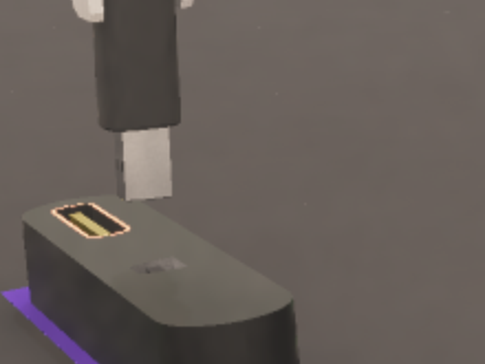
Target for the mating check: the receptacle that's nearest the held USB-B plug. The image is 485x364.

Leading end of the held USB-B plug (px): [143, 196]
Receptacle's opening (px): [157, 266]
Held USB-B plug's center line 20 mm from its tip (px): [137, 78]
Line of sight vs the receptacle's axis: 76 degrees
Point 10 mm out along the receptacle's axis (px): [151, 207]
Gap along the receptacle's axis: 11.0 mm
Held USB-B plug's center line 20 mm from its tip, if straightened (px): [131, 79]
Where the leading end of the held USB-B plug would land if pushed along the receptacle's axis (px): [150, 261]

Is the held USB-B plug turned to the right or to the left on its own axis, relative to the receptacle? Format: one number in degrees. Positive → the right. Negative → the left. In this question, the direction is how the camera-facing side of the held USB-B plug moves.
0

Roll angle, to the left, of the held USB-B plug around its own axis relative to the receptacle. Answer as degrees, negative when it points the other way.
0

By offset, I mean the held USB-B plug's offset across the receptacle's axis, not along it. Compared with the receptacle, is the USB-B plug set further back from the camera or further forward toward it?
Further back

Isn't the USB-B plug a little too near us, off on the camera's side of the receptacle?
No

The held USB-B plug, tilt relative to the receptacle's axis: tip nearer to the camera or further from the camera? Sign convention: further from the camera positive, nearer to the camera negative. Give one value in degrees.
-2

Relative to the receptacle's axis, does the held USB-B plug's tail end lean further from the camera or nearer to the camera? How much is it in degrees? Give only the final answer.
Further, 2 degrees

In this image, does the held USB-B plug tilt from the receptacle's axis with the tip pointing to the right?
No
